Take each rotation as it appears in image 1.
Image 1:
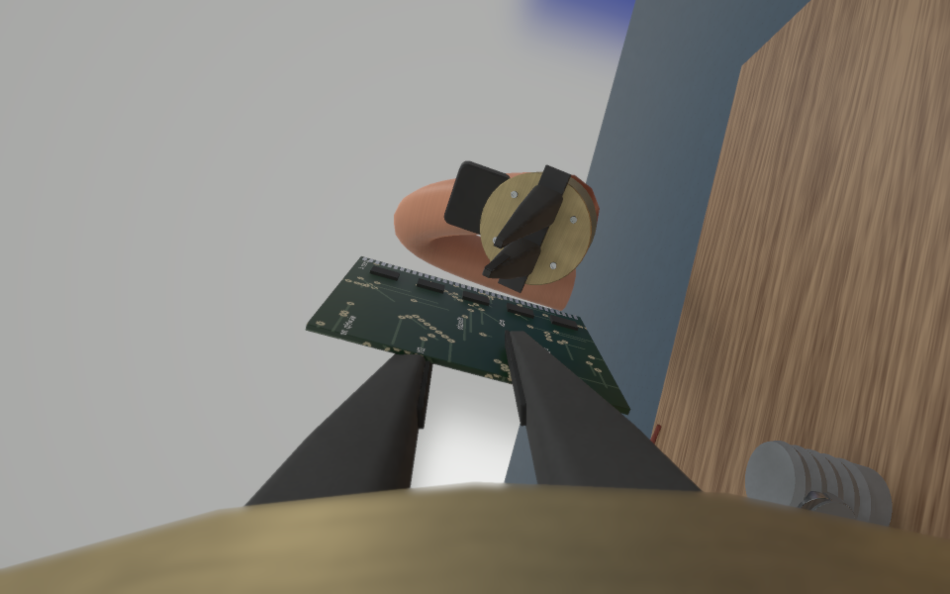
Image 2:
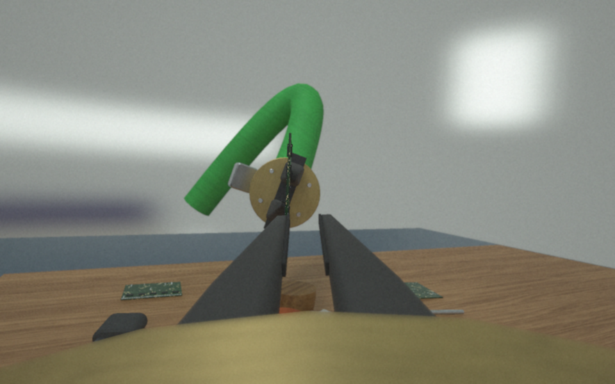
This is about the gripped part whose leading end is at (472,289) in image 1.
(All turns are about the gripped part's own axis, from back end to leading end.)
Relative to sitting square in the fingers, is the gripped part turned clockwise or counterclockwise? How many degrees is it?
clockwise, 18°
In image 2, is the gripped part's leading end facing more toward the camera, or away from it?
toward
